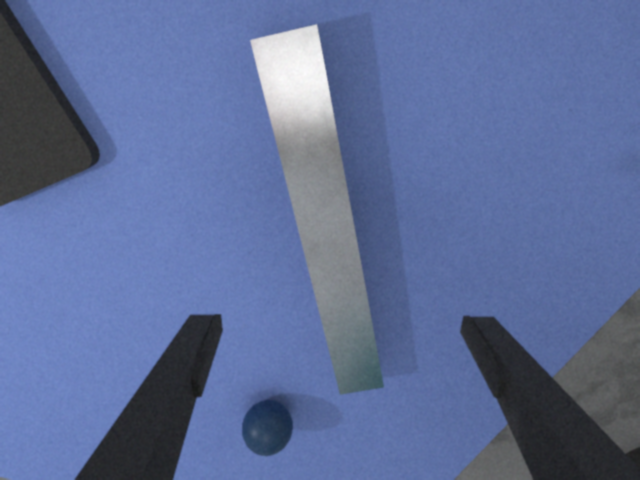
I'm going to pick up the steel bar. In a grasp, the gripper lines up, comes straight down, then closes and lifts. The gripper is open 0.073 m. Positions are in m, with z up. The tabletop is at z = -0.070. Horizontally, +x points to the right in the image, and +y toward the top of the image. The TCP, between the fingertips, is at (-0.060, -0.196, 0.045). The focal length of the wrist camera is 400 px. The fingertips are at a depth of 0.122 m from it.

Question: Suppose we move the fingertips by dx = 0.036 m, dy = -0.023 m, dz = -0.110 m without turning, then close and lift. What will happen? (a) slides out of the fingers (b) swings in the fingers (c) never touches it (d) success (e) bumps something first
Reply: e

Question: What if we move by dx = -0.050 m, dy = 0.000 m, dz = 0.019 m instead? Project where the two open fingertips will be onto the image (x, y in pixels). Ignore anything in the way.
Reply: (13, 369) and (295, 370)

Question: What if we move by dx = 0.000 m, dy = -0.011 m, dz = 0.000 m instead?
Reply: (226, 348) and (455, 350)

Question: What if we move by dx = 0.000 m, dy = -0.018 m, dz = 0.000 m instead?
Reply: (228, 367) and (452, 368)

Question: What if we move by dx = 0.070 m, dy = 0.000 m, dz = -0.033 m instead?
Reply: (424, 266) and (612, 268)
